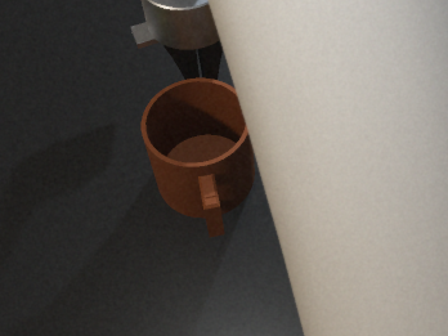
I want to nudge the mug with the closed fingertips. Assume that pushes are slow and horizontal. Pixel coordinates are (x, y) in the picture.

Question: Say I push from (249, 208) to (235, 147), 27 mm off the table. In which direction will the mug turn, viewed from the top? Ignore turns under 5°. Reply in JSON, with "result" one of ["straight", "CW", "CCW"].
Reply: {"result": "CCW"}

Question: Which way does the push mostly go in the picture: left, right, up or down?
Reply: up
